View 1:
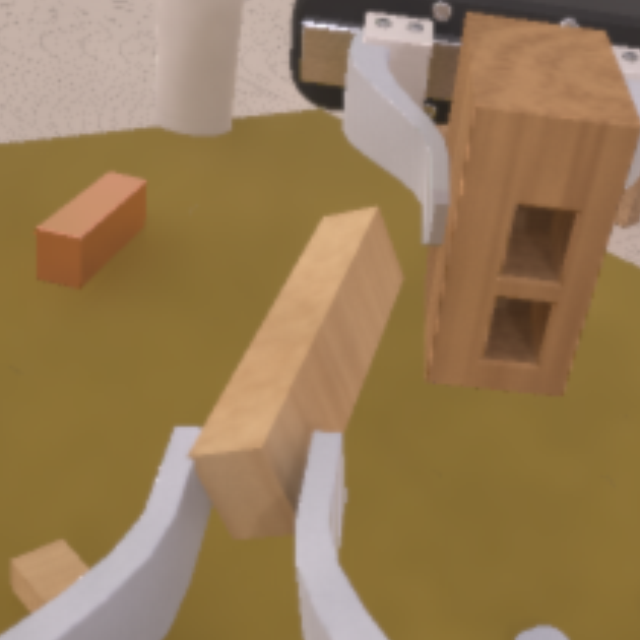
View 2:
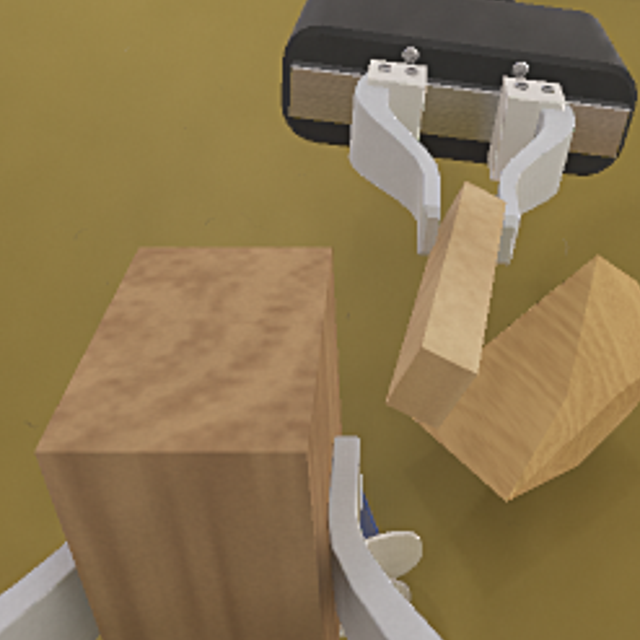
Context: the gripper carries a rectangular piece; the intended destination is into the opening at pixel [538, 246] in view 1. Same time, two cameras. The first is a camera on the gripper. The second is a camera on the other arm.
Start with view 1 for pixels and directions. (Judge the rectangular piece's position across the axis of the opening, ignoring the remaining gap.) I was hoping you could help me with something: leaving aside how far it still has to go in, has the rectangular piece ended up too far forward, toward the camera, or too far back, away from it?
forward
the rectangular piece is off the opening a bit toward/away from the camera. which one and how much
toward, 2 mm
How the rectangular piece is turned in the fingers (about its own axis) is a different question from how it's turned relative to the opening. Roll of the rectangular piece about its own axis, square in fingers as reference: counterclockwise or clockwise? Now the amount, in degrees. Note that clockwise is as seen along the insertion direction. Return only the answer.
18 degrees counterclockwise
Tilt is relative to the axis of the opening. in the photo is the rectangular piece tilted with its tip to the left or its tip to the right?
right
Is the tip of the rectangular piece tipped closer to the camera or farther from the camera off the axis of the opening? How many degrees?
3 degrees farther
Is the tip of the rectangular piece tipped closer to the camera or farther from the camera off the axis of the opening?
Farther
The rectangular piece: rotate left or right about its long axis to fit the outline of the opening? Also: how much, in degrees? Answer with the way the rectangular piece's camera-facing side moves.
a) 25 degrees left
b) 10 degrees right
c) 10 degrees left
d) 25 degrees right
d
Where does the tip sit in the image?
(364, 247)
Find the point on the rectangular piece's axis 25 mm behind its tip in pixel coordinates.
(329, 321)
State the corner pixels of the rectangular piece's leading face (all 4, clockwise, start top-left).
(323, 217), (378, 206), (403, 277), (351, 287)
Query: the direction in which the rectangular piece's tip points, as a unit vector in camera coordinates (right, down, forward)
[0.18, -0.59, 0.79]
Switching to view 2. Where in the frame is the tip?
(430, 389)
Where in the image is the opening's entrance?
(242, 379)
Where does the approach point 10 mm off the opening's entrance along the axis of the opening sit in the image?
(250, 346)
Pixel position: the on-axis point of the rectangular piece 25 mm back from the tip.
(448, 312)
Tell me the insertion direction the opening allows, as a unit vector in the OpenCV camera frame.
[0.00, 0.60, -0.80]
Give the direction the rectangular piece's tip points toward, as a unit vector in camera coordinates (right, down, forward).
[-0.18, 0.60, -0.78]
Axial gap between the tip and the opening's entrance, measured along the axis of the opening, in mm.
2 mm
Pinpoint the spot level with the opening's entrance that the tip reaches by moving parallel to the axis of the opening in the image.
(430, 396)
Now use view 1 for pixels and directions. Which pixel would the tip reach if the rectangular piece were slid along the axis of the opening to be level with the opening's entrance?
(364, 242)
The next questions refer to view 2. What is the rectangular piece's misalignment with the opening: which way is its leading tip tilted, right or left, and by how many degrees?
Left, 10 degrees
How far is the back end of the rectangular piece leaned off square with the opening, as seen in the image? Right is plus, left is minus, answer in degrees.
10°
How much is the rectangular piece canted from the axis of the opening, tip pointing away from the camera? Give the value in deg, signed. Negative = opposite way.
2
